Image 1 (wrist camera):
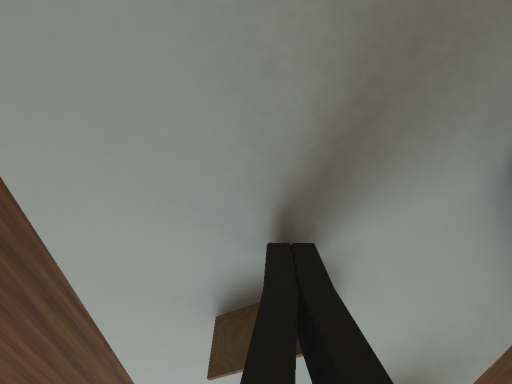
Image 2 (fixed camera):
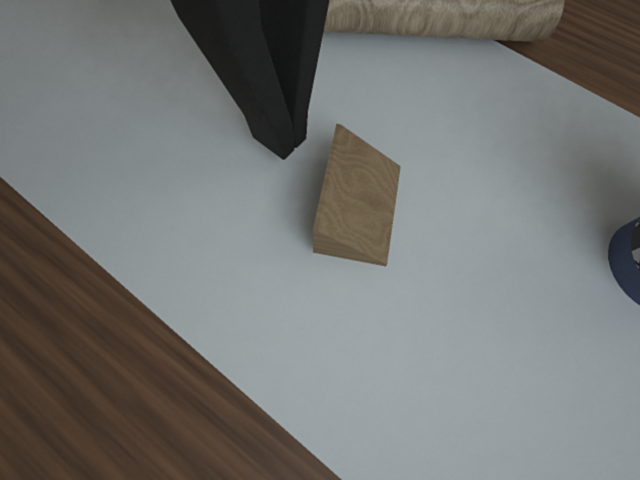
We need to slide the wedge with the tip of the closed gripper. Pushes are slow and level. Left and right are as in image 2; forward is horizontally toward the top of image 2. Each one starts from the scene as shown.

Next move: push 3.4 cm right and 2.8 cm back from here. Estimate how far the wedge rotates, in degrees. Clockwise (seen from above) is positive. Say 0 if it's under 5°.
29

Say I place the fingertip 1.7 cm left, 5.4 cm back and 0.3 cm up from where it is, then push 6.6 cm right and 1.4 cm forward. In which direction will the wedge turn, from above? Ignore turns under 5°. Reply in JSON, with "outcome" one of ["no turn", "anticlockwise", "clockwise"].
{"outcome": "anticlockwise"}

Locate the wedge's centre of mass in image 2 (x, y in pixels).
[350, 198]
